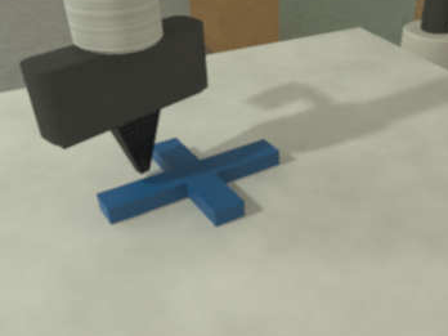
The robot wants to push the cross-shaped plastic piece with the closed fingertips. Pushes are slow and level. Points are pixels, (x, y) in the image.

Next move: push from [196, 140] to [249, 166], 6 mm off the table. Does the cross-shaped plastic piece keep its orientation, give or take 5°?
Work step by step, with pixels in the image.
In the image, it goes mostly right.
The center of mass is at [194, 178].
The push's line passes above the center of mass.
Pushing right, above the center of mass, turns it clockwise.
Answer: No.
